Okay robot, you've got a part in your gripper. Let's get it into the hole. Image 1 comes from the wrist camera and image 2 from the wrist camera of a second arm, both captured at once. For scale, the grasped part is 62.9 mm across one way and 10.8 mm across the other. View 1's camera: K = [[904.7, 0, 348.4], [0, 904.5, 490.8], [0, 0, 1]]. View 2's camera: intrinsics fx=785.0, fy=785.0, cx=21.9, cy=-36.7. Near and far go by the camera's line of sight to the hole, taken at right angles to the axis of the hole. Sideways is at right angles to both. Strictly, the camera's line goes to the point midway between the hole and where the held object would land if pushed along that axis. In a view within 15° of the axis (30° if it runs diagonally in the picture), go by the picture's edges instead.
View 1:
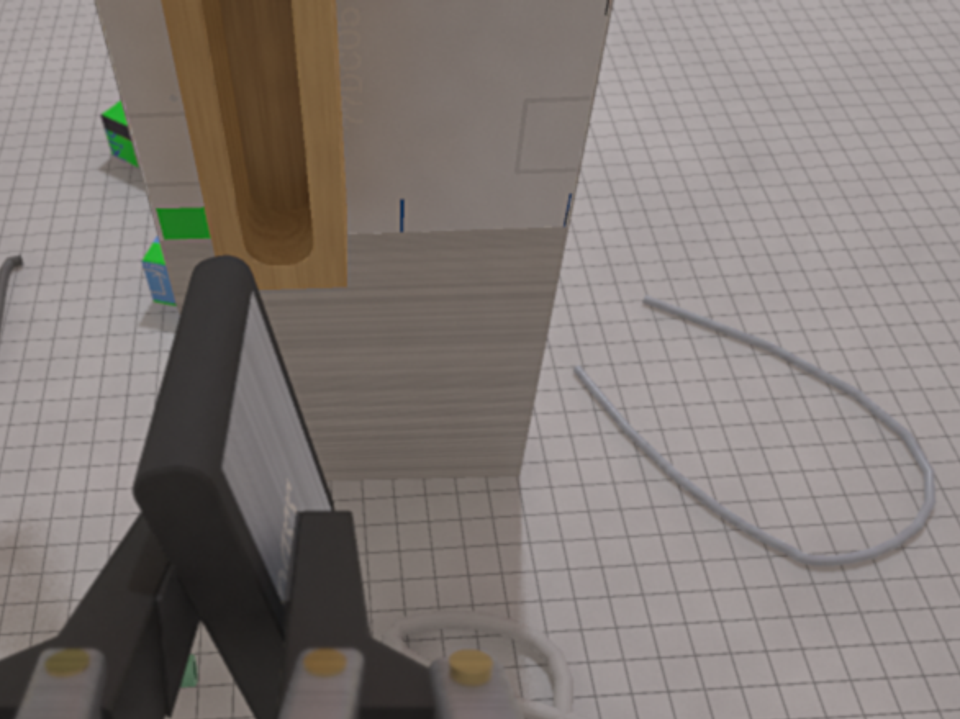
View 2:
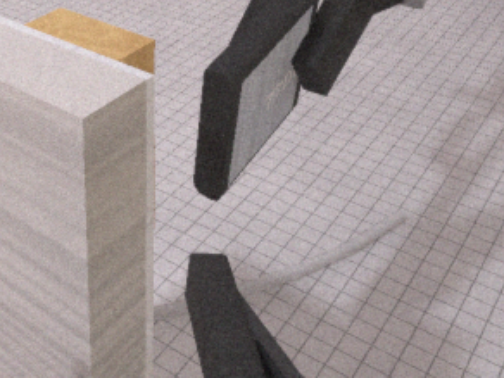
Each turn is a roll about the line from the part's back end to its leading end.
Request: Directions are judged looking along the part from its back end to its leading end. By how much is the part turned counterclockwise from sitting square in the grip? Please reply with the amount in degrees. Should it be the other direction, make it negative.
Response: 14
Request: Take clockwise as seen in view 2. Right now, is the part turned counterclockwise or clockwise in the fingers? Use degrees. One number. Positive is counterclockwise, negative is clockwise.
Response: -14
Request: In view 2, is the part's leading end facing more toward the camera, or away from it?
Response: toward
